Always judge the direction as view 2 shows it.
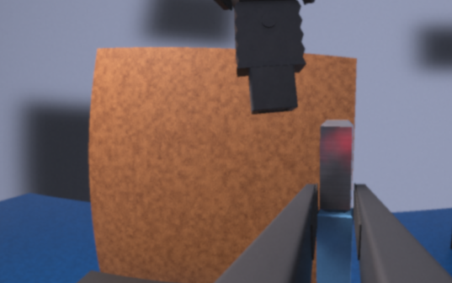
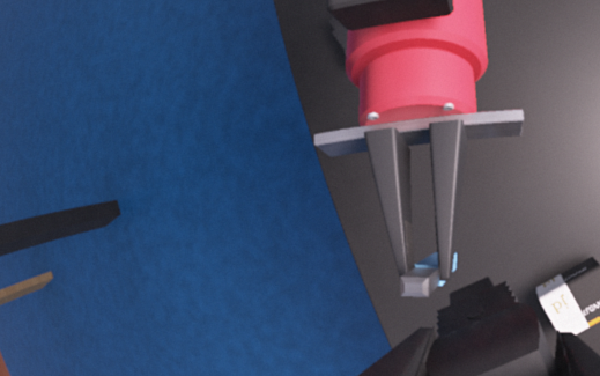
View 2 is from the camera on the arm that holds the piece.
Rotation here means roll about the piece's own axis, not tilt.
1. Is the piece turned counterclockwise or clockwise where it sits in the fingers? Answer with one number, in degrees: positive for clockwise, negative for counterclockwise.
-24
